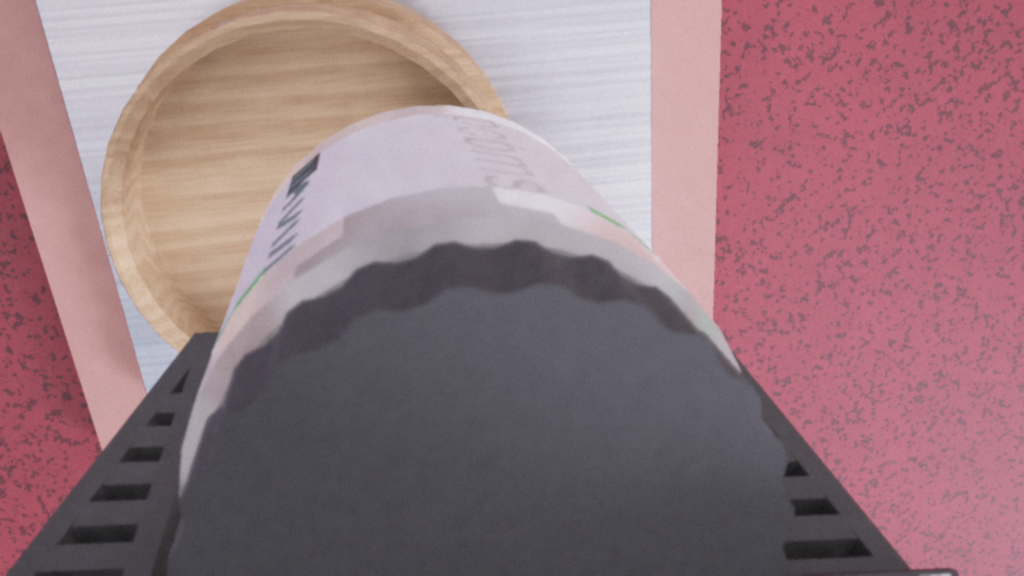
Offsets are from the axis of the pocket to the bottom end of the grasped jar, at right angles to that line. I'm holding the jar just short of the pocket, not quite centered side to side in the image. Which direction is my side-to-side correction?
Leftward.

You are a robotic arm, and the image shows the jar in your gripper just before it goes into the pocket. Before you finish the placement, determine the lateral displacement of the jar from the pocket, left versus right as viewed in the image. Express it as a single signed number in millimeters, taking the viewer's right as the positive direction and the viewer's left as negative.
+23.0 mm

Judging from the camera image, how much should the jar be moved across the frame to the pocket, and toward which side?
23.0 mm toward the left

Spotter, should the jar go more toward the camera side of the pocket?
Yes

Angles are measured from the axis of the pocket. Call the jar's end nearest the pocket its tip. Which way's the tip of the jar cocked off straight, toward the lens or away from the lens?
Away

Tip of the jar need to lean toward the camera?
Yes

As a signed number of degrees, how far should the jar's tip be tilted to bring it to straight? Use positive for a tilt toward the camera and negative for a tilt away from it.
+3°

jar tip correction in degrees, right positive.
3
